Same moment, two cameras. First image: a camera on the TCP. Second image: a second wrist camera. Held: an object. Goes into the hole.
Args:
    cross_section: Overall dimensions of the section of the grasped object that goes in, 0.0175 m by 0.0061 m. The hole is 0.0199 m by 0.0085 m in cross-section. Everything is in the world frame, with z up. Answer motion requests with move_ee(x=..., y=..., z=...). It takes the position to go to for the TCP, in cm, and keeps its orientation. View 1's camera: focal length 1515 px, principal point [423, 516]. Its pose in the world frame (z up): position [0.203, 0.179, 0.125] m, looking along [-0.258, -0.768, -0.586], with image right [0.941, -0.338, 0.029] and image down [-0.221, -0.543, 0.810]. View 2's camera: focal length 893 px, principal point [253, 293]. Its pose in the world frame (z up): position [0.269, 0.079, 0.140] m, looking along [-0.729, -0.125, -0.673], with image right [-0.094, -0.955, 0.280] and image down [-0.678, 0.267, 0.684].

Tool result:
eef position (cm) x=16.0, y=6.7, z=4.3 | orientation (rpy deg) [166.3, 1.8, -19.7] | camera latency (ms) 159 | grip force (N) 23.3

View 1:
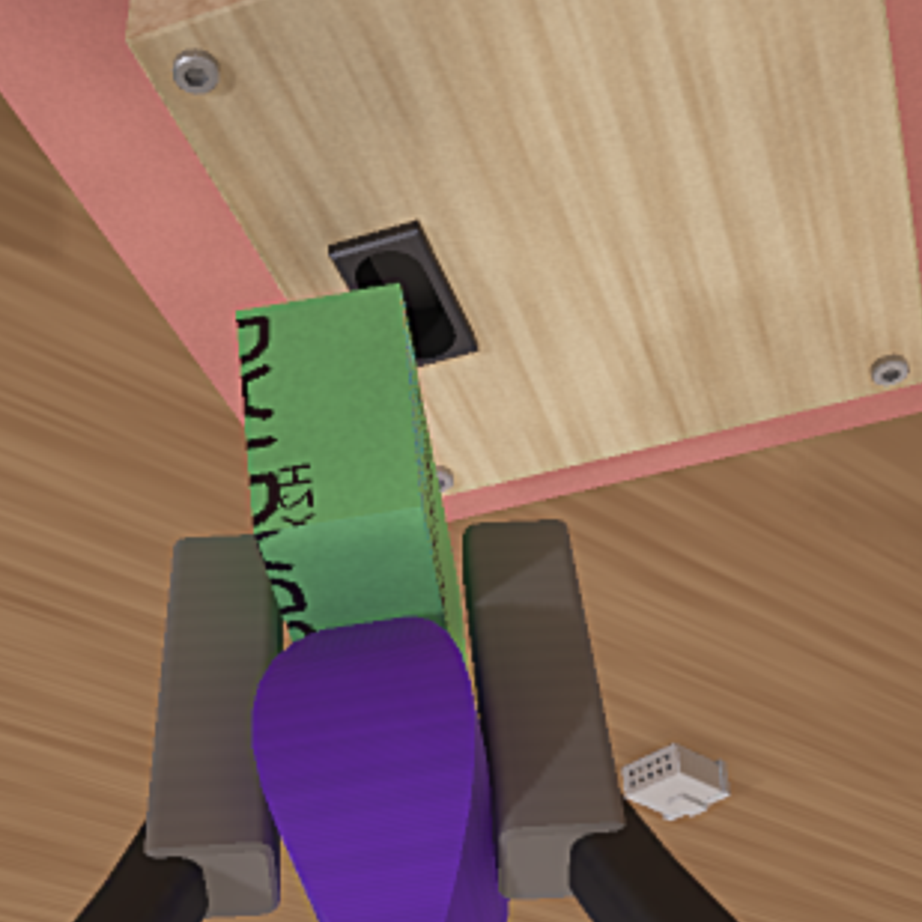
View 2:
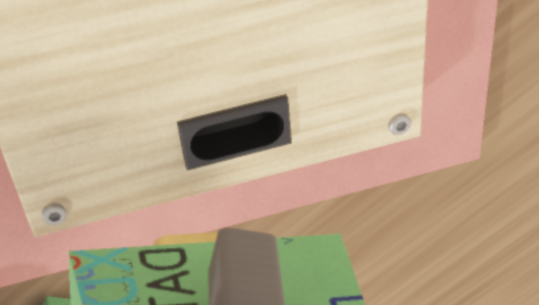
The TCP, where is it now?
x=16.0, y=6.7, z=4.3
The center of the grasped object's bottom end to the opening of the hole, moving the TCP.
move_ee(x=16.1, y=5.2, z=1.6)
